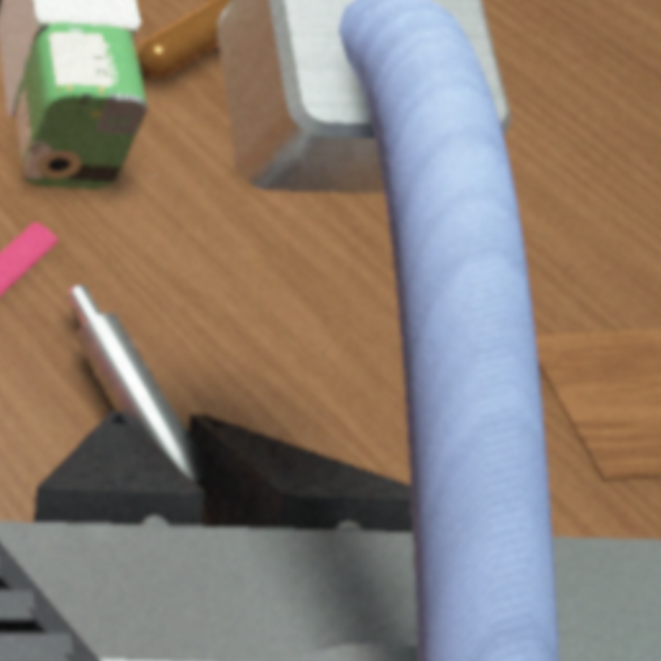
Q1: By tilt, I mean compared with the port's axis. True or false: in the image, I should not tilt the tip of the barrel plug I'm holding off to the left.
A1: True
